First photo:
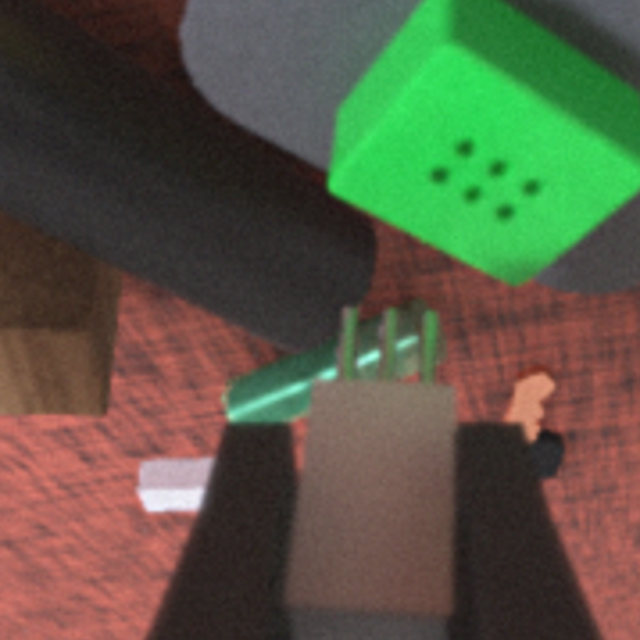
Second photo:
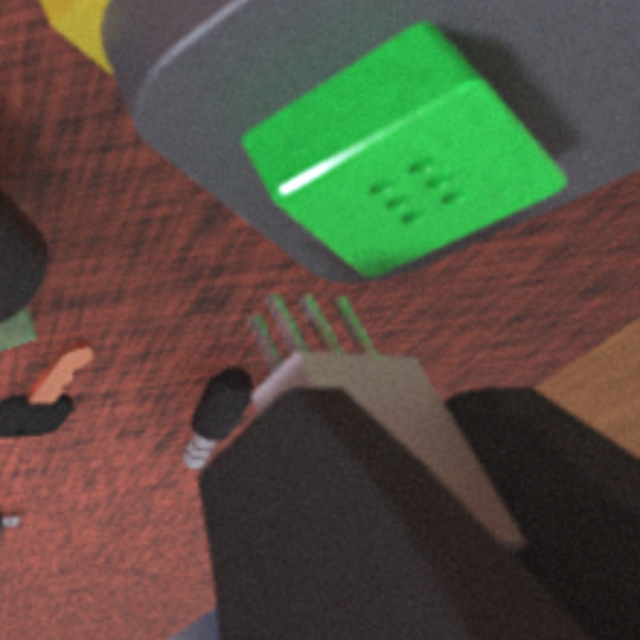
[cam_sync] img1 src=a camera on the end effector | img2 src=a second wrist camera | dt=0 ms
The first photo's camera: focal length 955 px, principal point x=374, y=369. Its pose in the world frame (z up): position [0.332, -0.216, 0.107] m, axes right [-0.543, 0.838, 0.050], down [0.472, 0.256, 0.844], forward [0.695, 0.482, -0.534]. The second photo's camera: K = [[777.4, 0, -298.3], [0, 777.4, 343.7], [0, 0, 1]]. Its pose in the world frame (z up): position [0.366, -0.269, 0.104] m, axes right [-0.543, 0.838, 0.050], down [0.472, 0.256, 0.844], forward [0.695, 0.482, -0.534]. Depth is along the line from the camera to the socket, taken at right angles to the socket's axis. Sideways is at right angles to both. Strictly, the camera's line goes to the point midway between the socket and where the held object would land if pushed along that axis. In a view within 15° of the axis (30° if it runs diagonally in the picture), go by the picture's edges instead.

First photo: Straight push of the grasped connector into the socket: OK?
No. Turn the grasped connector 33.0 degrees clockwise, as seen from its tail end. Move the grasped connector 7.9 mm to the right and 11.5 mm nearer to the camera. Then push it straight in.
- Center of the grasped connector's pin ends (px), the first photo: x=390, y=326
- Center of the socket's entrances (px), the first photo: x=487, y=183
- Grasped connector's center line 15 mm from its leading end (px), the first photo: x=379, y=470
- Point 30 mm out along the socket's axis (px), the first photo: x=489, y=500
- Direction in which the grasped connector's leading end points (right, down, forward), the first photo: [0.07, -0.80, 0.60]
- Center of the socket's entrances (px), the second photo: x=418, y=192
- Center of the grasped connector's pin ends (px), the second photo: x=295, y=309
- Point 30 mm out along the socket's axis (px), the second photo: x=599, y=451
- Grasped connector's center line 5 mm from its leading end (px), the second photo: x=313, y=345
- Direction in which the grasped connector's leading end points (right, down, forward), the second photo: [0.07, -0.80, 0.60]
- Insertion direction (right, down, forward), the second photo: [0.07, -0.80, 0.60]
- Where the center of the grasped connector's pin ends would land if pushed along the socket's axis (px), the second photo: x=274, y=266
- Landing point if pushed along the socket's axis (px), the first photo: x=394, y=273
